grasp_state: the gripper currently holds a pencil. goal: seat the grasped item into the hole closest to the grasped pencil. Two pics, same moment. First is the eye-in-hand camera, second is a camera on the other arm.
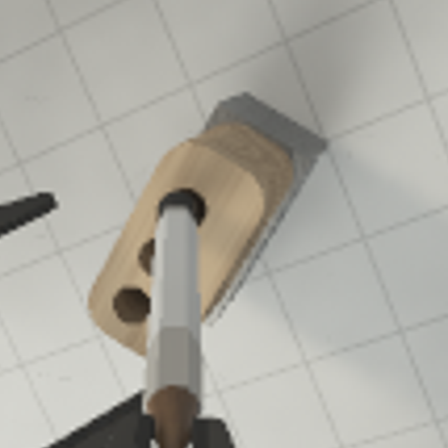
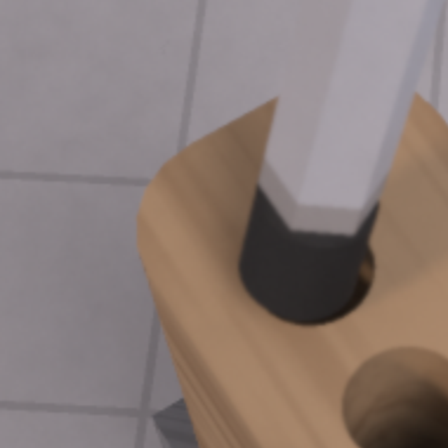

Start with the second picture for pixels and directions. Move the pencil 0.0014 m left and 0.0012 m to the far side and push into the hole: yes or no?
No. That move goes the wrong way. Swing the pencil's tail end 15° left and 7° to the near side, pivoting on its leading end. Move the pencil 0.0014 m right and 0.0012 m to the far side. Then slide it straight in.
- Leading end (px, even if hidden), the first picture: [177, 208]
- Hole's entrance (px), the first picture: [186, 209]
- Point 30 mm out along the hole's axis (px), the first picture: [148, 237]
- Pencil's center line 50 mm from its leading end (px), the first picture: [175, 296]
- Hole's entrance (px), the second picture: [311, 269]
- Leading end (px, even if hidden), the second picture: [295, 279]
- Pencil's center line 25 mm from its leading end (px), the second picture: [357, 56]
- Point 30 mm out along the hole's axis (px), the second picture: [278, 45]
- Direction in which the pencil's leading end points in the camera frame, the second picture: [-0.21, 0.55, 0.81]
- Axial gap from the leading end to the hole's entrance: 0.0011 m
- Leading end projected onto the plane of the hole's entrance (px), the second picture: [296, 286]
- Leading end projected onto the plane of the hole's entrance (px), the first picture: [178, 207]
